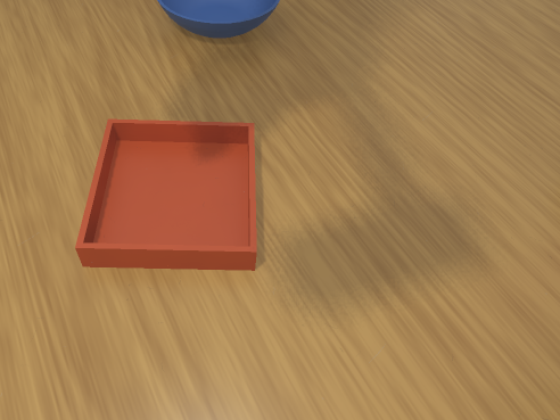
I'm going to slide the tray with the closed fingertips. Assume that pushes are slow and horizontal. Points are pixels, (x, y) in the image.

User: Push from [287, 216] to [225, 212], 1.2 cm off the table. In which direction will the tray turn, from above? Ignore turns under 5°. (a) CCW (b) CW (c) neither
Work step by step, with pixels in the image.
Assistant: In the image, it goes mostly left.
The center of mass is at [176, 193]. Projected to the push's height, it's at [175, 186].
The push's line passes below the center of mass.
Pushing left, below the center of mass, turns it clockwise.
Answer: b
